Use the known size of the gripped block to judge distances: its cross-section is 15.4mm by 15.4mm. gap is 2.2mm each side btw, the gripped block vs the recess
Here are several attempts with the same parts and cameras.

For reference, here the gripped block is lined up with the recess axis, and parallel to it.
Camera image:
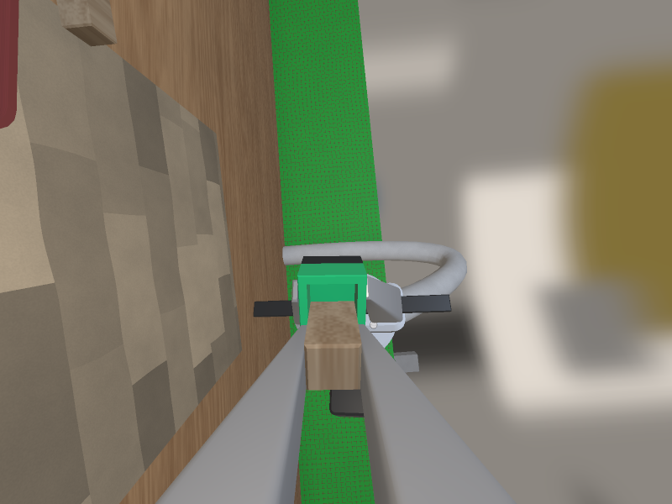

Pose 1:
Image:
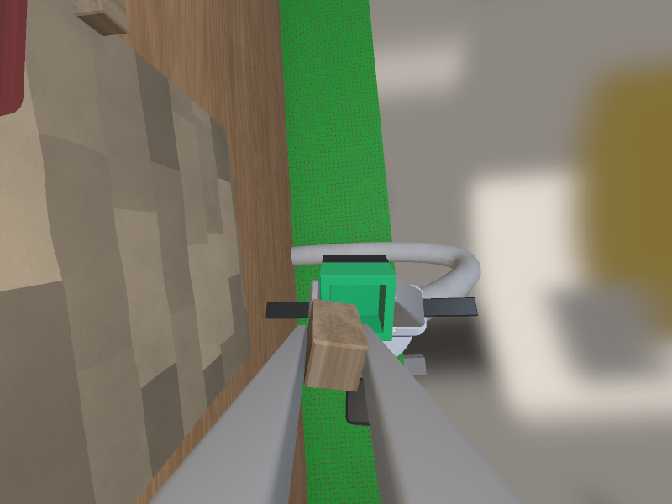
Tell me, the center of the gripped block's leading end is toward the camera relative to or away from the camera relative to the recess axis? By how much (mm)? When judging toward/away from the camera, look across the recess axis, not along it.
away, 3.1 mm
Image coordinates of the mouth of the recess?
(357, 309)
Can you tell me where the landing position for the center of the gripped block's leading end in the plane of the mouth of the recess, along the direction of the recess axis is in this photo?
(330, 318)

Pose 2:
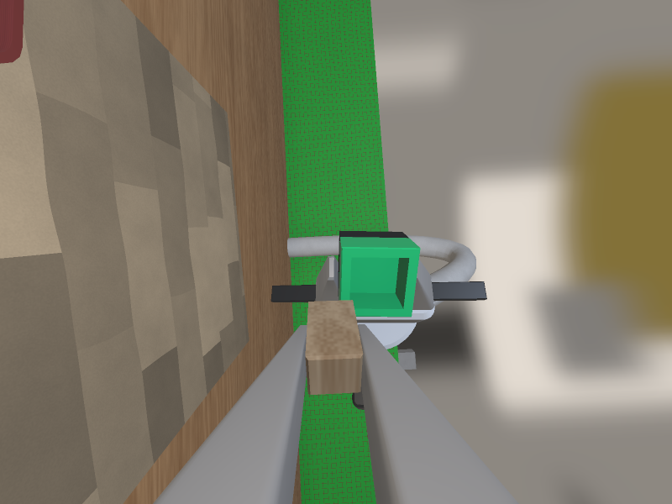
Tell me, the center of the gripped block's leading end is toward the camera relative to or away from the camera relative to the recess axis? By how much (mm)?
away, 9.1 mm
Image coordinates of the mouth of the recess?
(378, 284)
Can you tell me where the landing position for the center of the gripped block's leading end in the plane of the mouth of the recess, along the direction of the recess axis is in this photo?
(330, 314)

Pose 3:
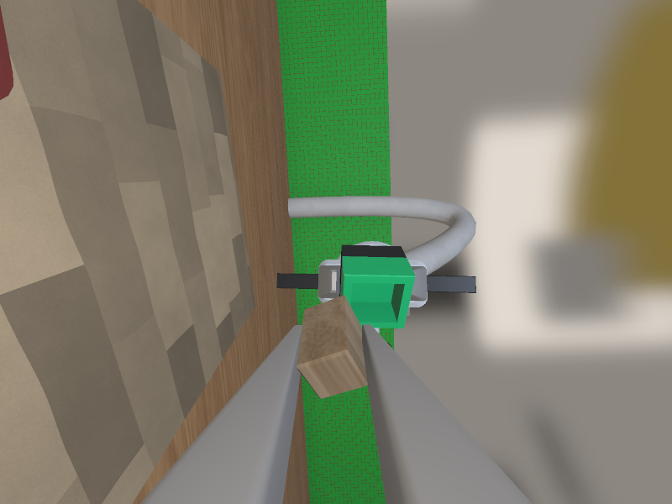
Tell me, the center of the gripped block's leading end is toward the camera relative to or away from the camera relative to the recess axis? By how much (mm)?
toward, 3.8 mm
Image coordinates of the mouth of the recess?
(375, 303)
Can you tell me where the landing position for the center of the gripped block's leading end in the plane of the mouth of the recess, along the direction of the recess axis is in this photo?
(333, 300)

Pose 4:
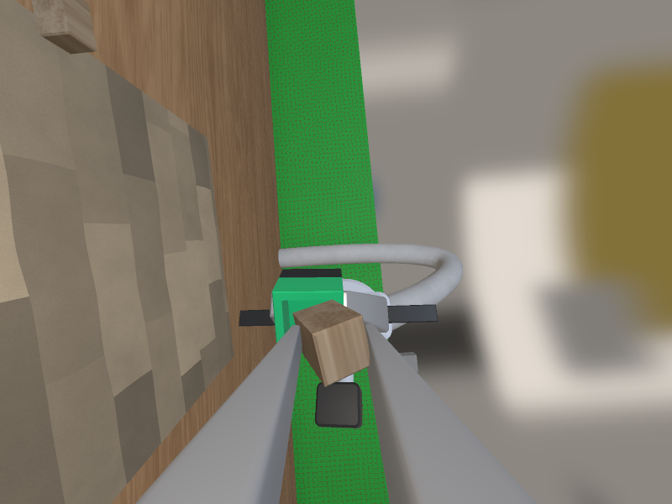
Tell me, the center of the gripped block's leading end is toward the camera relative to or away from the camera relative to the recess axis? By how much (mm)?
toward, 3.2 mm
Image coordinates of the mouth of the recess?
(308, 323)
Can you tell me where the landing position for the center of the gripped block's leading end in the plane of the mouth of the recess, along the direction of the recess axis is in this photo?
(317, 316)
